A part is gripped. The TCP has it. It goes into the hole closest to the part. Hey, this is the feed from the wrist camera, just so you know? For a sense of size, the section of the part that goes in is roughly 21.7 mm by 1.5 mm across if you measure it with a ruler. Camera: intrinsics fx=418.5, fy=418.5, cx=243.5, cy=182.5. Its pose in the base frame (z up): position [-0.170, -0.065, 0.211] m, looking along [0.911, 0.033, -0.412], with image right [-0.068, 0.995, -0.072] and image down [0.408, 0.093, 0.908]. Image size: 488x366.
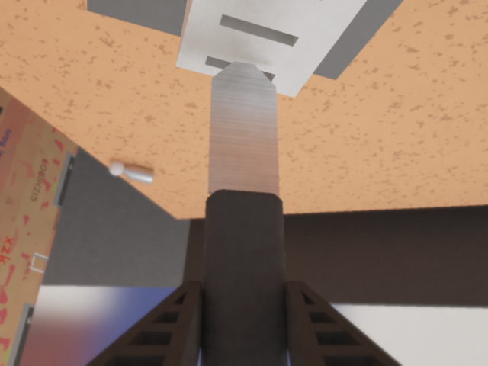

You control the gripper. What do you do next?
Tilt the part's rear end 4° to the left and 4° nearer to the camera, pivoting on its tip. Roll it 4° clockwise, as seen from its rear end. Move the part 0.54 cm further from the camera. Then slide it straight in.
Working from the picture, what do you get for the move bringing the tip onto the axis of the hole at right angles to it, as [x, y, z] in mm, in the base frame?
[5.4, -1.0, 0.0]
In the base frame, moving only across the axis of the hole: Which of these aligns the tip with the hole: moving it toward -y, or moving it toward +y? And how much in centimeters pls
0.10 cm -y
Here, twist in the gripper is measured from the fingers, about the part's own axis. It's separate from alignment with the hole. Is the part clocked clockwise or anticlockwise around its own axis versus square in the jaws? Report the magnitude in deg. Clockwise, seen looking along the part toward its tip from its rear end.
14° clockwise
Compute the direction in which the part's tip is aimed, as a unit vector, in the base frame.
[-0.07, -0.08, -0.99]
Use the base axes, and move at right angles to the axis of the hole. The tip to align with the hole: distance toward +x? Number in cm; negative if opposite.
0.54
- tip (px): (243, 63)
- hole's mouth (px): (240, 69)
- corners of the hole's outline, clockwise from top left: (207, 56), (275, 74), (271, 82), (204, 64)
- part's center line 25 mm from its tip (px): (243, 129)
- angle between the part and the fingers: 57°
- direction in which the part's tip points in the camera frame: [0.00, -0.94, 0.35]
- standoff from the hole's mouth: 0.18 cm
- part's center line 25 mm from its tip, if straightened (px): (238, 126)
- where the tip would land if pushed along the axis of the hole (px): (244, 59)
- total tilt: 6°
